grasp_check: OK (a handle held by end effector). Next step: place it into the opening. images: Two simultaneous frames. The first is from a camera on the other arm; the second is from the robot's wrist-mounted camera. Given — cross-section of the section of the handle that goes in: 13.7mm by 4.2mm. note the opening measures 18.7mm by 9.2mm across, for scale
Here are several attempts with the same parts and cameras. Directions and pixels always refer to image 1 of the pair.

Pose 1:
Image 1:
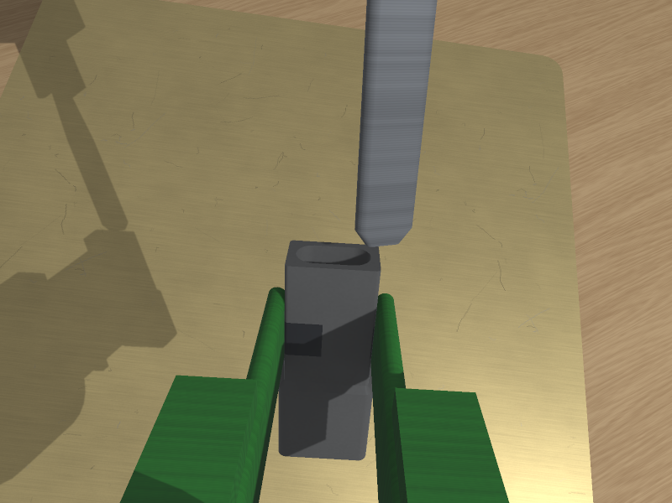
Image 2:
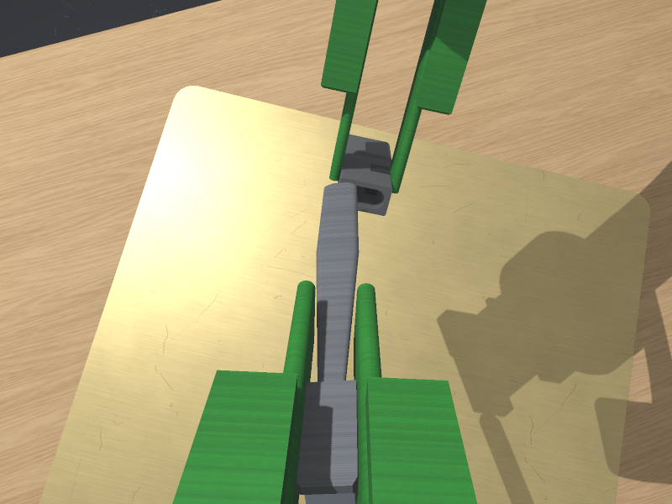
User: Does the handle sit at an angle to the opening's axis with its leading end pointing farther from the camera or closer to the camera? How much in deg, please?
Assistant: 0 deg
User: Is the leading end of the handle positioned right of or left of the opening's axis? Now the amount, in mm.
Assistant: 11.4 mm right
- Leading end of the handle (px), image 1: [382, 243]

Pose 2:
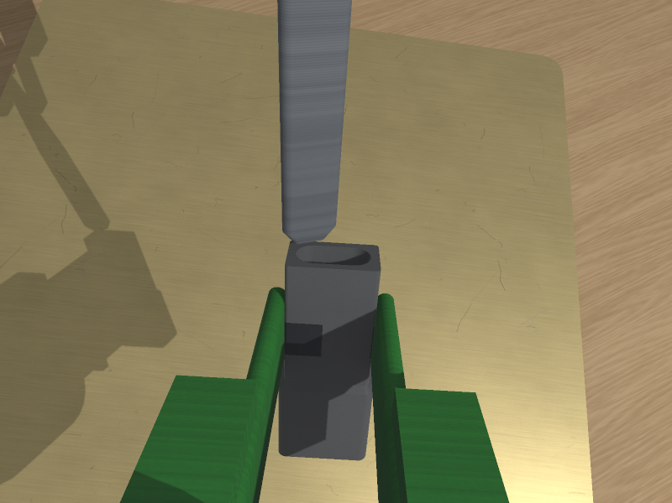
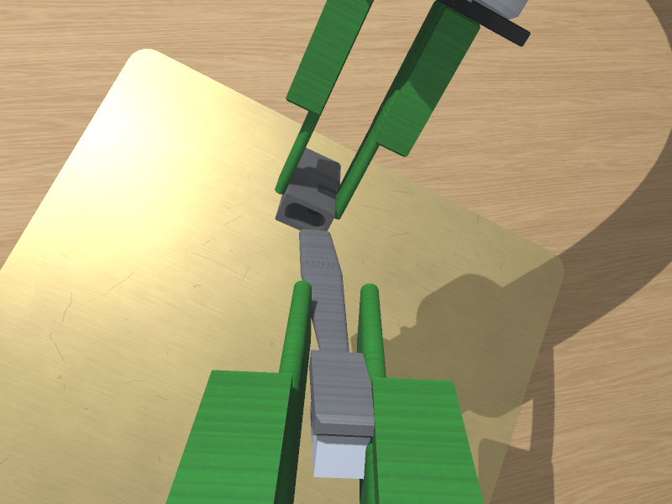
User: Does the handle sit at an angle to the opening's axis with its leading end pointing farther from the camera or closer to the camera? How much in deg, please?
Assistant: 15 deg farther
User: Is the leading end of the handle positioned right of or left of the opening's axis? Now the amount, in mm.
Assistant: 6.4 mm left
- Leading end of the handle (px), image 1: [309, 238]
